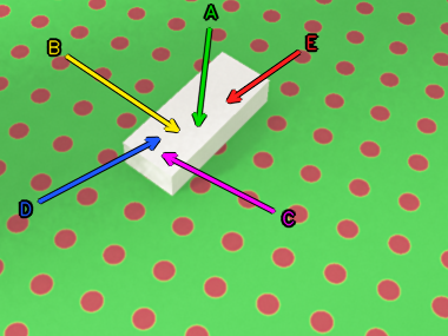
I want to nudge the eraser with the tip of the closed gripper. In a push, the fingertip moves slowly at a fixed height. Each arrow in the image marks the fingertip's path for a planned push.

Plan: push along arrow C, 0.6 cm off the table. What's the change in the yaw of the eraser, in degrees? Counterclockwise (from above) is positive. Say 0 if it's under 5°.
-36

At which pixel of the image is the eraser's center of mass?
[198, 120]

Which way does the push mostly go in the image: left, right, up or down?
left

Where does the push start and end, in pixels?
From [273, 211] to [164, 155]
